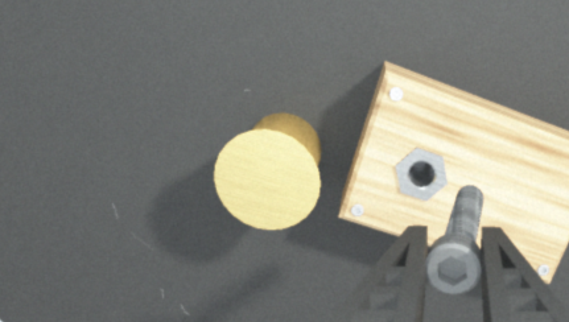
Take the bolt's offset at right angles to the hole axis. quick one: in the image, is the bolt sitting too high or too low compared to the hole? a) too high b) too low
a

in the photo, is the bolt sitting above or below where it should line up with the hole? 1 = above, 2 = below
1

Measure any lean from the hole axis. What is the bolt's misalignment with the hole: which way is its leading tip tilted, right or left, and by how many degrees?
Right, 11 degrees

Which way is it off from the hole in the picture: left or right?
Right

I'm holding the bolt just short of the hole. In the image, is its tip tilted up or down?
Up

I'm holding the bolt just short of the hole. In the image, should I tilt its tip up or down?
Down
